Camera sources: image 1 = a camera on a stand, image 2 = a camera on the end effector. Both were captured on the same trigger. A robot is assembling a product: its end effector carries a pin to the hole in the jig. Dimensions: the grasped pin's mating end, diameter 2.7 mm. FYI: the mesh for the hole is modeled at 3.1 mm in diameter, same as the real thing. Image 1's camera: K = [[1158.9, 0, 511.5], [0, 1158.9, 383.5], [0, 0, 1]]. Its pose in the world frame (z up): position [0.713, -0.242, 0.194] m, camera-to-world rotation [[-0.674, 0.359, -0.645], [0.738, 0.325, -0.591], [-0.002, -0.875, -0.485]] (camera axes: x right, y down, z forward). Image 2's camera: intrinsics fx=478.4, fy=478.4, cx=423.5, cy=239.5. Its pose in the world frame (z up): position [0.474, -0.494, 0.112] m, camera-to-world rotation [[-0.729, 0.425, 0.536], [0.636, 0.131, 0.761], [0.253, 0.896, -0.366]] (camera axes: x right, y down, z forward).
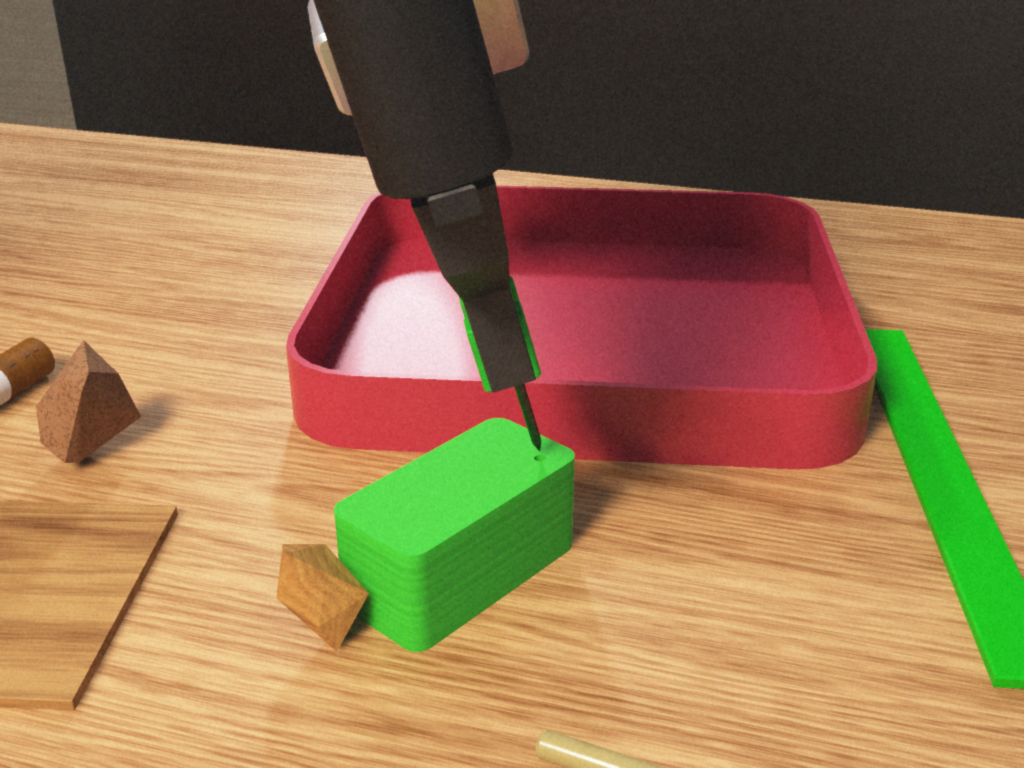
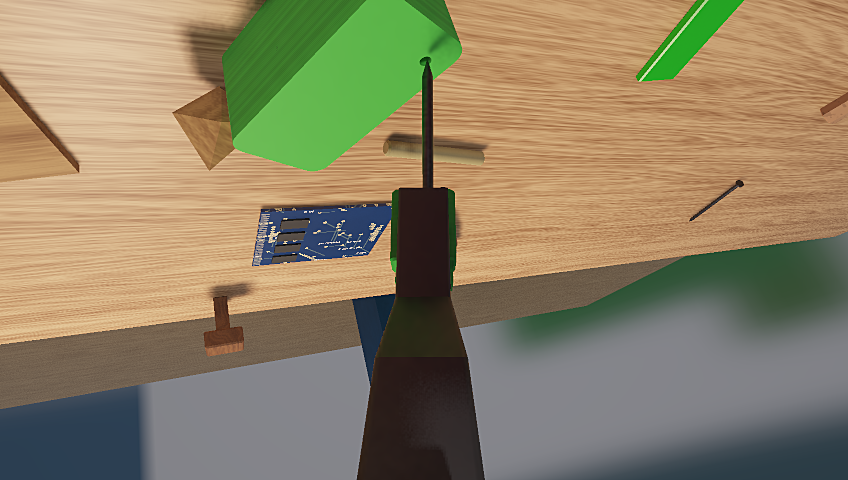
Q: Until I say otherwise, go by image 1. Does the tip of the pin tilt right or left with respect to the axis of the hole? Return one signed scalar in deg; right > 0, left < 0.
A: +11.5
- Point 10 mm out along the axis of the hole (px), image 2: [436, 93]
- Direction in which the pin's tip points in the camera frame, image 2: [0.00, -0.99, 0.11]
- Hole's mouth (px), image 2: [425, 61]
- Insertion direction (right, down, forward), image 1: [0.00, 0.87, 0.48]
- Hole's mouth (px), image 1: [539, 458]
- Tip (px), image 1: [539, 450]
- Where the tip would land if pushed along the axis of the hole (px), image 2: [426, 56]
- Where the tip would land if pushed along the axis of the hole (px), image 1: [539, 455]
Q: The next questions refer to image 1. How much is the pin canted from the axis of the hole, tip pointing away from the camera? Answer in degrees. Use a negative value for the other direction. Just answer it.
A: +18.1
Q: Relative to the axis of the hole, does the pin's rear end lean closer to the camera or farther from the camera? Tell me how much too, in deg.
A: 18.1 deg closer
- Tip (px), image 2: [427, 60]
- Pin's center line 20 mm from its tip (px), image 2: [427, 140]
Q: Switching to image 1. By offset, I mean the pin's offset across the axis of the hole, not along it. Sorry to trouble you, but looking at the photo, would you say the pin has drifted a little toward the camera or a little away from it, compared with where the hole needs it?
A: away
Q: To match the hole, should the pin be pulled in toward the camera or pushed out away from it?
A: Pulled in
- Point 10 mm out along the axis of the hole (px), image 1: [540, 425]
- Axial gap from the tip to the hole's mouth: 1.3 mm
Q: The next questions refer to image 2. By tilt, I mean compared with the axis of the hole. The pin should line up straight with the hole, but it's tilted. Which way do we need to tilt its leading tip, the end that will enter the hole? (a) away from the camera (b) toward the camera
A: a
